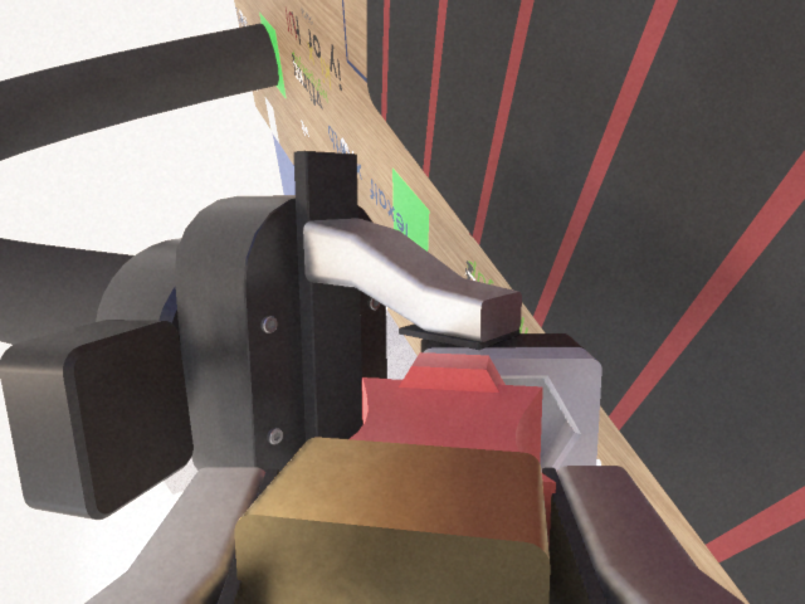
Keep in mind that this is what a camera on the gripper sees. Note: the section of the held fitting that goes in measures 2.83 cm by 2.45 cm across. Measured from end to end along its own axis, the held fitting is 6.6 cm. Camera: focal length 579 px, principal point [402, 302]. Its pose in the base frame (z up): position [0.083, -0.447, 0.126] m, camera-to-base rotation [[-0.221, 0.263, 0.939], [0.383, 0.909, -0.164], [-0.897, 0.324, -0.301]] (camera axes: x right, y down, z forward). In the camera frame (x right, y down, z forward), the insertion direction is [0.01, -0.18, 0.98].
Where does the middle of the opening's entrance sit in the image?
[510, 434]
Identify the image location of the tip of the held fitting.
[454, 408]
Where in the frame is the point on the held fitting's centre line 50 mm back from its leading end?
[412, 547]
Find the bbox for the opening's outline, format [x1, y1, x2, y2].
[448, 379, 572, 487]
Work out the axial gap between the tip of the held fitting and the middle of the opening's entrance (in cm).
0.73 cm
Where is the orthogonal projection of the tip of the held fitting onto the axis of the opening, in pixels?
[515, 448]
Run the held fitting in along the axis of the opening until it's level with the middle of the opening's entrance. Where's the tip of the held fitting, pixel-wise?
[451, 396]
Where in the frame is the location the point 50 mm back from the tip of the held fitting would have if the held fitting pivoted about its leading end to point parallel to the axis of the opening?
[483, 553]
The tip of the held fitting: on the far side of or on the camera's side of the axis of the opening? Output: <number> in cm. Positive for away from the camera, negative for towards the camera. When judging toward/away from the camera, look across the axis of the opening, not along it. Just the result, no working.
-1.25
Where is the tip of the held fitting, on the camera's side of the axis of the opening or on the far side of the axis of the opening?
camera's side
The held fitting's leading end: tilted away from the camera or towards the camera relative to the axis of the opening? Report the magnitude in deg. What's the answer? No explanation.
away, 3°
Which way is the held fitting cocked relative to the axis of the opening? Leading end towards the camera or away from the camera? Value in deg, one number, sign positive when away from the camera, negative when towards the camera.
3
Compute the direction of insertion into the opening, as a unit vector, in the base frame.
[0.87, -0.32, -0.37]
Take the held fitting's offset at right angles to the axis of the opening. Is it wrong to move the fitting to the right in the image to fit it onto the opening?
No
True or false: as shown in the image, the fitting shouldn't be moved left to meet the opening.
True
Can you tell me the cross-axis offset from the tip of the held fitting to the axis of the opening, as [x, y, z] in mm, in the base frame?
[0.7, 12.7, -9.5]
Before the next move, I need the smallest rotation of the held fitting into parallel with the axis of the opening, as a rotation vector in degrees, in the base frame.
[-4, -9, -3]
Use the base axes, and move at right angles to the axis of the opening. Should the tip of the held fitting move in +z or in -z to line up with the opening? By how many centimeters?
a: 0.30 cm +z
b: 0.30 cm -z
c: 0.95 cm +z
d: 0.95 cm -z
d
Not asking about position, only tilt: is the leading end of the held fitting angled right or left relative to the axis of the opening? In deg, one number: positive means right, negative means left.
10
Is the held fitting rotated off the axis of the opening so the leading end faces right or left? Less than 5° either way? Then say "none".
right
